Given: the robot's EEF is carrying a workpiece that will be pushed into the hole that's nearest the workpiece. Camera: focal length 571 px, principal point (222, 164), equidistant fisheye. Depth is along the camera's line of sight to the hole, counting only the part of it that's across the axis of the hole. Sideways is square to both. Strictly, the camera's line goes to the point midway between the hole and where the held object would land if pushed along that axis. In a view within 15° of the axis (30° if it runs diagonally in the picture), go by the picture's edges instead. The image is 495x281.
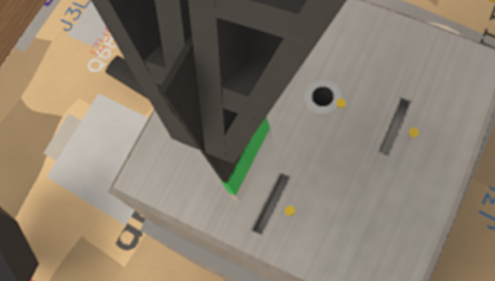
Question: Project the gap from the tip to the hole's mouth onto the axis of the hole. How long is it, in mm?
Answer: 22.4 mm

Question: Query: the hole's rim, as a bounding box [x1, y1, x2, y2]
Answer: [252, 172, 289, 233]

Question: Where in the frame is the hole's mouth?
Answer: (271, 202)

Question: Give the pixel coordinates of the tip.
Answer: (253, 168)

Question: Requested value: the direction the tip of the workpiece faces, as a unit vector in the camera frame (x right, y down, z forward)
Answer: [0.20, 0.31, 0.93]

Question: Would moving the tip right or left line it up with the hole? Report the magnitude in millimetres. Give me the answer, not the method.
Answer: Right, 0.1 mm

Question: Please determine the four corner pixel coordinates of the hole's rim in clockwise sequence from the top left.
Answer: (280, 172), (289, 176), (261, 233), (252, 229)

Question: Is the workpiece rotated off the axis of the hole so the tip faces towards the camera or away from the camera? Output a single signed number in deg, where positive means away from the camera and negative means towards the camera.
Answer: 0

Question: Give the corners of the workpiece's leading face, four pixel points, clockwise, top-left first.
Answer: (266, 134), (273, 137), (240, 202), (233, 199)

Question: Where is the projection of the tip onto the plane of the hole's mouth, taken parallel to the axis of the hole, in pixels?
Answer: (271, 203)
